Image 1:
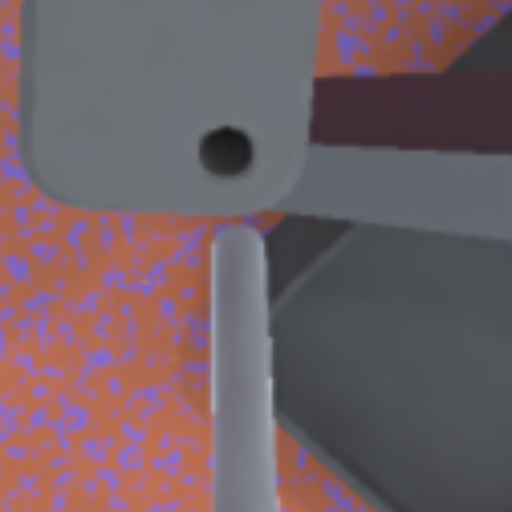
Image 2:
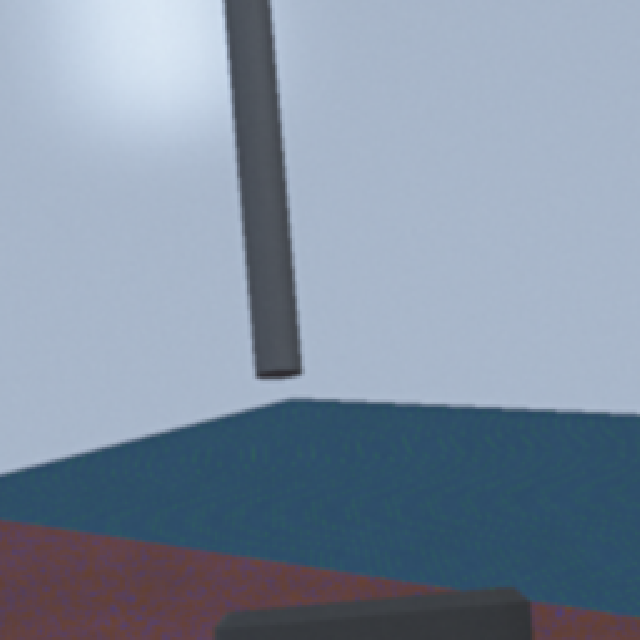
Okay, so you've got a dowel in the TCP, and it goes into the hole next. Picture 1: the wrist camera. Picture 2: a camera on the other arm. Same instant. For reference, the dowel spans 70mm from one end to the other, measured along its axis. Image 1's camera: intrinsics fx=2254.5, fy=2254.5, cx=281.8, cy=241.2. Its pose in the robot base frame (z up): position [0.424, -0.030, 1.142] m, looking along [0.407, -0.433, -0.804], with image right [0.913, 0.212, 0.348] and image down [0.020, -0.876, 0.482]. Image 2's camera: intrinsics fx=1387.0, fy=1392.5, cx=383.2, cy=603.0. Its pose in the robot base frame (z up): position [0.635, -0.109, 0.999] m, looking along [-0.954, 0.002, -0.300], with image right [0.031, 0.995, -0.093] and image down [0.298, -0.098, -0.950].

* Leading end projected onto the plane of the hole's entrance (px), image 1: [228, 146]
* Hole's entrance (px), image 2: [291, 606]
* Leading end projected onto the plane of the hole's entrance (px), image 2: [300, 605]
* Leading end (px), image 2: [279, 375]
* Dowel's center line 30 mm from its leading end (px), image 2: [252, 65]
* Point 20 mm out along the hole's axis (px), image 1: [234, 247]
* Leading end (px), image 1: [238, 248]
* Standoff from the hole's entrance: 22.1 mm
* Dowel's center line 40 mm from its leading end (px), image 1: [244, 494]
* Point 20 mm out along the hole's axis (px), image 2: [272, 397]
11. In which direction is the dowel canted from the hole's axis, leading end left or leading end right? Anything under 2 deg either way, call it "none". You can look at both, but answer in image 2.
none
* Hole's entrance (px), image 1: [226, 154]
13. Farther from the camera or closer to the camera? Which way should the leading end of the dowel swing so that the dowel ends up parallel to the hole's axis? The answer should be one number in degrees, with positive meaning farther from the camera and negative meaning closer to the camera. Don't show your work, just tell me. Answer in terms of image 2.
+2
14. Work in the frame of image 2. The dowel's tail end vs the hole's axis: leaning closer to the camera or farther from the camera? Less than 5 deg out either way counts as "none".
none
